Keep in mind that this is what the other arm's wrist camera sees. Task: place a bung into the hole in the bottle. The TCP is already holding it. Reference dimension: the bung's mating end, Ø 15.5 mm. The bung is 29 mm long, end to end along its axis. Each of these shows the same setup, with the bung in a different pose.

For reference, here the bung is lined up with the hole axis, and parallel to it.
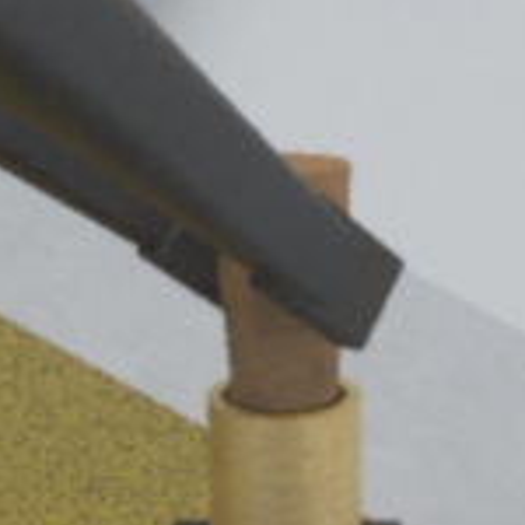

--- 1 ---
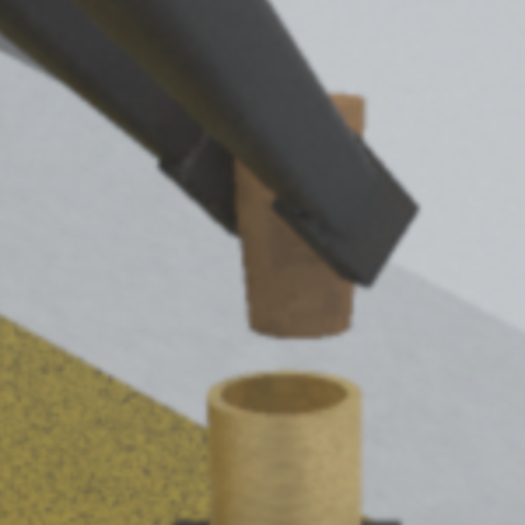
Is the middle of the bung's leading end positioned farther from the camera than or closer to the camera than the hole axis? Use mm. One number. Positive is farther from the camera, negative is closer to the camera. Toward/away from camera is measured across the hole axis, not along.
7.1
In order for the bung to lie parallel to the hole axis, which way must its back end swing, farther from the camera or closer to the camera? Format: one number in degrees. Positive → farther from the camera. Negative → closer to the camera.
0
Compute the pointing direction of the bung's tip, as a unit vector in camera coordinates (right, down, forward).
[0.00, 0.94, 0.34]

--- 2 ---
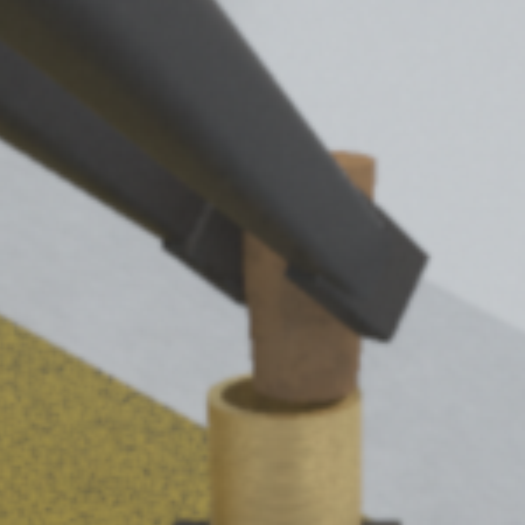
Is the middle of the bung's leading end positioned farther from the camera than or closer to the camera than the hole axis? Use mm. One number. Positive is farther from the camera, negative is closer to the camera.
2.4
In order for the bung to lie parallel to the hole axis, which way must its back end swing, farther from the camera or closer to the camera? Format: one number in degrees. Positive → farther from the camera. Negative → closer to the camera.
-1
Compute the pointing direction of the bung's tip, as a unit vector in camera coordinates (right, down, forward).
[-0.02, 0.94, 0.33]

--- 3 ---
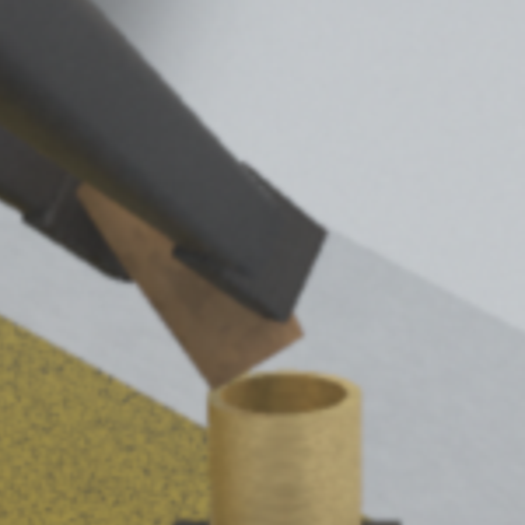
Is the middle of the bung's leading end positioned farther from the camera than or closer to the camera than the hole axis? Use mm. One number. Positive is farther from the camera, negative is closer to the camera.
-2.8
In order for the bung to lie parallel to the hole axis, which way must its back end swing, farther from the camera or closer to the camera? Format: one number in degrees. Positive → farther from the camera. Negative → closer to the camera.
-14
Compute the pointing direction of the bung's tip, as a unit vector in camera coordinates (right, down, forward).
[0.51, 0.85, 0.10]

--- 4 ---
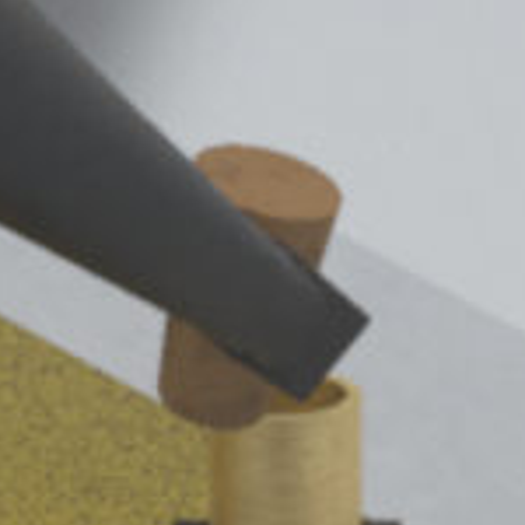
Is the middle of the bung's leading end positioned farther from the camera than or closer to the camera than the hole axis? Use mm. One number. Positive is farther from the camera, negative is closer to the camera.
-8.6
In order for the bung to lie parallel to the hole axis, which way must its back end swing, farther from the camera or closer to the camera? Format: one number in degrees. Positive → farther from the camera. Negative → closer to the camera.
16
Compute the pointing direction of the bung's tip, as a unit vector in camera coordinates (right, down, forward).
[-0.26, 0.79, 0.56]

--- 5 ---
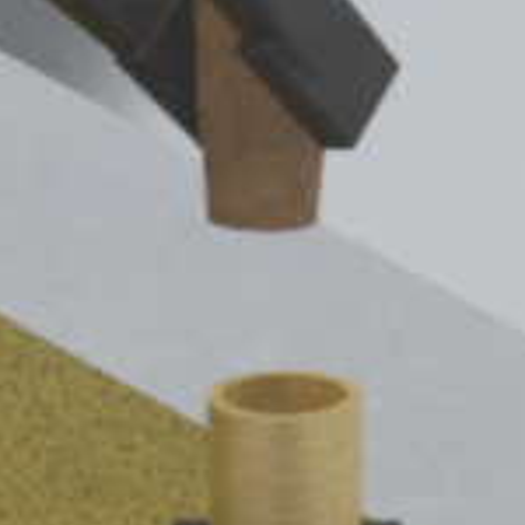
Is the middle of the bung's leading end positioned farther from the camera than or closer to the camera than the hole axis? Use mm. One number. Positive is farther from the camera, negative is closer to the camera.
1.2
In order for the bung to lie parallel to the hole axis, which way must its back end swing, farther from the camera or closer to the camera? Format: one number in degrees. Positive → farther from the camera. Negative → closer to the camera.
1
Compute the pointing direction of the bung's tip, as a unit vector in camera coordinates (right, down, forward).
[-0.03, 0.93, 0.36]

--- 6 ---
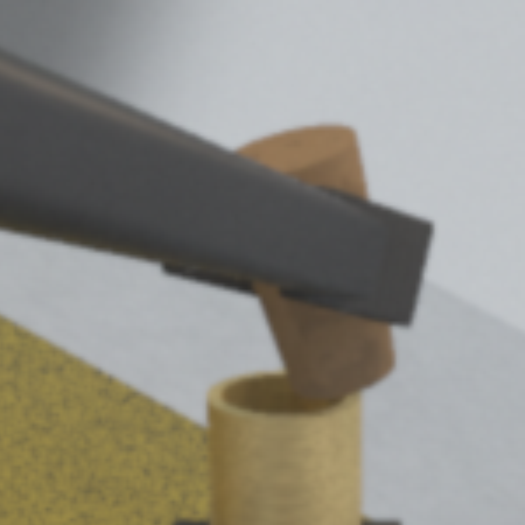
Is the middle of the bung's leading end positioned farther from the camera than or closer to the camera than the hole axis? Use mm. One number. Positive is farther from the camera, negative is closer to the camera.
-2.6
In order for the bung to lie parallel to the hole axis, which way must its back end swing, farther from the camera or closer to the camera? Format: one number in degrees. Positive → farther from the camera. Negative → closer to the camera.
8
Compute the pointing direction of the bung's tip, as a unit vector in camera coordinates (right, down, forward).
[0.23, 0.86, 0.46]
